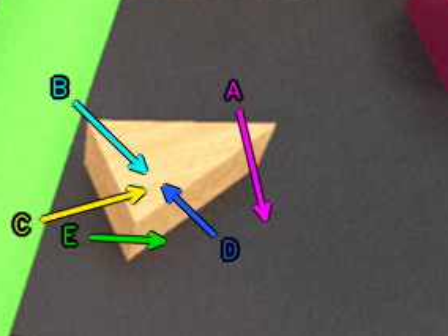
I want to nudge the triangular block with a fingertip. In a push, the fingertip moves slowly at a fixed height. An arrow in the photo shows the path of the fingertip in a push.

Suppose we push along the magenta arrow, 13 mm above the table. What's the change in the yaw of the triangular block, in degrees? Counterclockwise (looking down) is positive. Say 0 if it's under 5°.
-57
